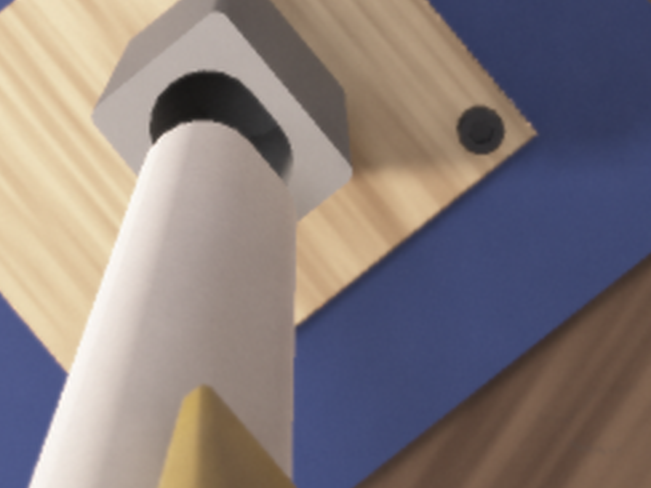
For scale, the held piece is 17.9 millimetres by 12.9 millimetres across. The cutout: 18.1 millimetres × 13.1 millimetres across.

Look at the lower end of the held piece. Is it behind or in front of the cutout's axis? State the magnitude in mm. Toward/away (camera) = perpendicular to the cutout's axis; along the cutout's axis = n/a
behind, 1.4 mm
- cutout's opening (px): x=221, y=144
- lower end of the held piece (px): x=219, y=199
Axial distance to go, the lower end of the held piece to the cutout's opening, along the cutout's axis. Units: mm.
Hard to tell when looking along the axis: about 10 to 31 mm. A look from the side would help.
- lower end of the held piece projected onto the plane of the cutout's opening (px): x=226, y=158
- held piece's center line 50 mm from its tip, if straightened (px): x=185, y=392
